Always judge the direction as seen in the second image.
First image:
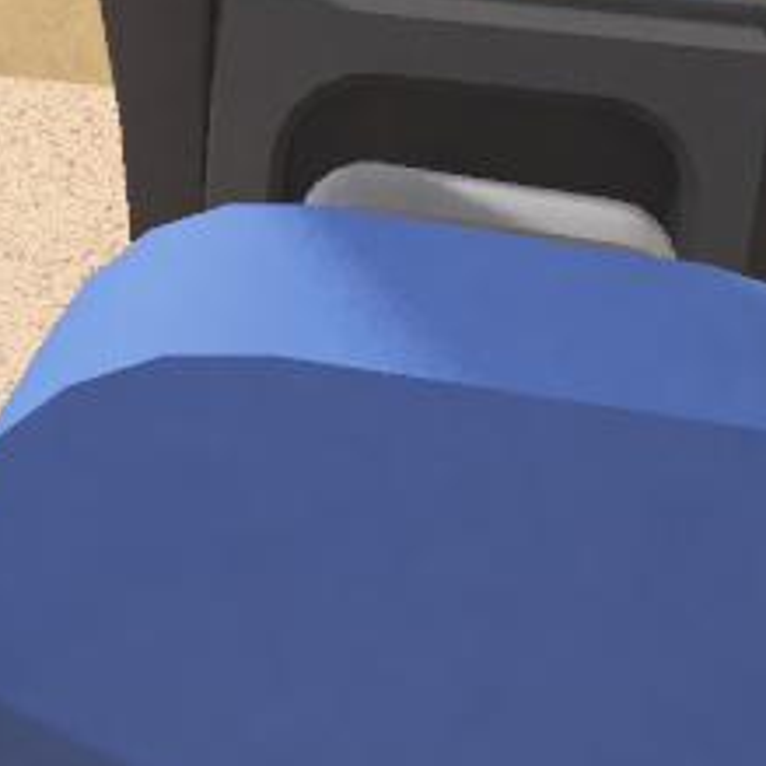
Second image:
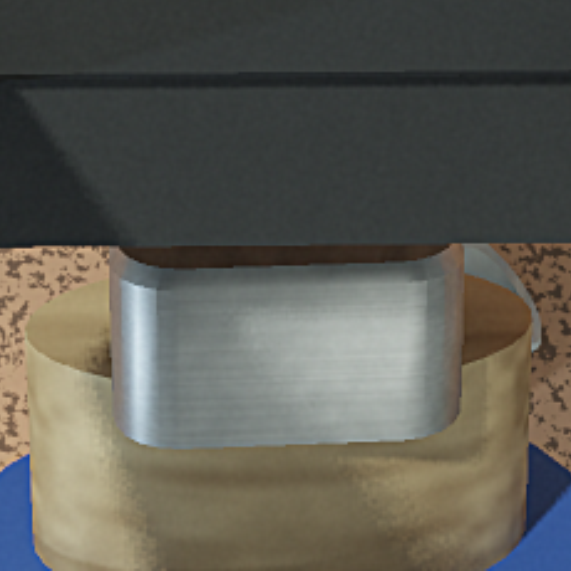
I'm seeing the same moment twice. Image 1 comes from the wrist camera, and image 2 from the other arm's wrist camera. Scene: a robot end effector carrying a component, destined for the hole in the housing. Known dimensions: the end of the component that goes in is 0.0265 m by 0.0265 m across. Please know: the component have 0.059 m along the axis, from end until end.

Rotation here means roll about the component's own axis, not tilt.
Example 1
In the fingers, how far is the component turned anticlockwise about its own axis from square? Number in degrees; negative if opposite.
8

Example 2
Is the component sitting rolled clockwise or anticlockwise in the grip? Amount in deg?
8° anticlockwise
